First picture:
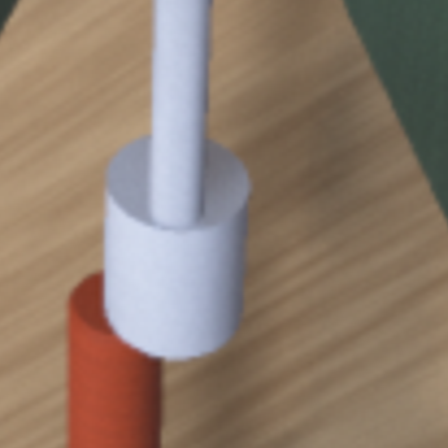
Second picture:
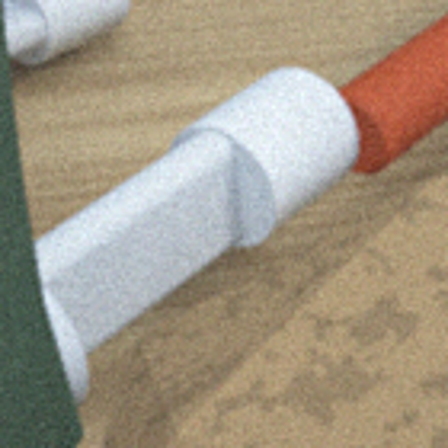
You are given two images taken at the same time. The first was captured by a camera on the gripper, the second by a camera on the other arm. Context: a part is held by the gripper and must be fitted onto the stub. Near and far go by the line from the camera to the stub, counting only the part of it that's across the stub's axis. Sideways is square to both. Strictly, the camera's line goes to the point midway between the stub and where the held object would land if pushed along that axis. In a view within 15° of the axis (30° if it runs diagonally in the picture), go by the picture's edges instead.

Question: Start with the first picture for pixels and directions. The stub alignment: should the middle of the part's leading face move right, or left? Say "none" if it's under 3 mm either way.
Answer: left

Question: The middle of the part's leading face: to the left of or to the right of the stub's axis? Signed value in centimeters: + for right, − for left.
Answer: 0.6
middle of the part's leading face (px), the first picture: [173, 303]
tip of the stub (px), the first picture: [116, 301]
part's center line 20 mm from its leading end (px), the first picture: [178, 156]
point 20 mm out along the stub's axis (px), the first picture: [118, 153]
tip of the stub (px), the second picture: [351, 136]
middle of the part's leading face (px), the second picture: [306, 125]
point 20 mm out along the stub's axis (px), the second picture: [250, 211]
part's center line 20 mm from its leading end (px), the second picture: [204, 198]
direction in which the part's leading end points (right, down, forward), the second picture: [0.47, -0.47, 0.75]
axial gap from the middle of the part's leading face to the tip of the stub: 0.0 cm
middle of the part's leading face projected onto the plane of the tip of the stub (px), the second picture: [307, 125]
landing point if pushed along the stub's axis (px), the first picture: [173, 304]

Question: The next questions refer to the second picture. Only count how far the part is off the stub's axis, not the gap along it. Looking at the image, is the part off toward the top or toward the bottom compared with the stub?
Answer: It's off toward the top of the image.
